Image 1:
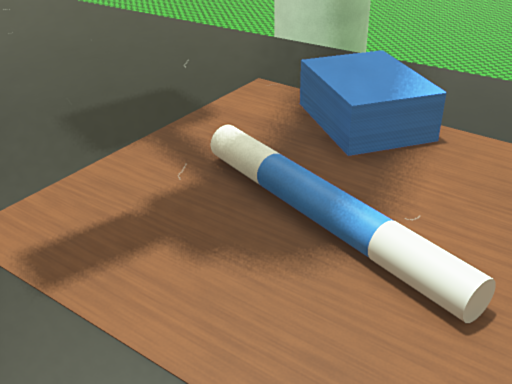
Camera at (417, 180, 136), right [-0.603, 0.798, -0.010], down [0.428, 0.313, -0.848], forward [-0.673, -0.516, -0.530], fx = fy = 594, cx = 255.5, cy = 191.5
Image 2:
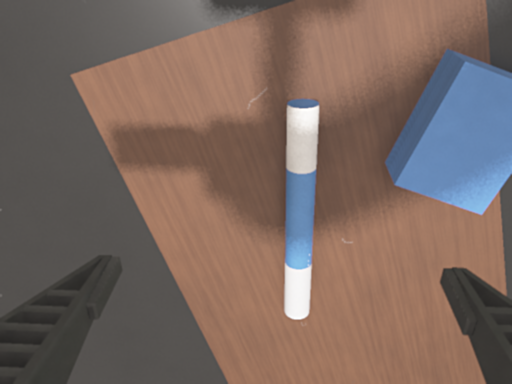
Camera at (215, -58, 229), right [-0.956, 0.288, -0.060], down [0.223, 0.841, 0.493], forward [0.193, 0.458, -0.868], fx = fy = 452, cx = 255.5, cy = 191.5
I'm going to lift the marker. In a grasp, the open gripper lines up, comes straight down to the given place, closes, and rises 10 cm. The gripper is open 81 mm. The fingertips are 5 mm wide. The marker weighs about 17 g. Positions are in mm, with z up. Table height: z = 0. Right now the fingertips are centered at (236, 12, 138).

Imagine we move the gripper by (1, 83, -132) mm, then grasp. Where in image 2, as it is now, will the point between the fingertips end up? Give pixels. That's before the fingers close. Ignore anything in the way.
(317, 233)

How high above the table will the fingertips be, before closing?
6 mm

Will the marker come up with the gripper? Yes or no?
Yes

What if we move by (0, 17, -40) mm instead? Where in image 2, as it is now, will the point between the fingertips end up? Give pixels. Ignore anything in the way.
(293, 233)

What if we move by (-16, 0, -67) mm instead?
(322, 146)
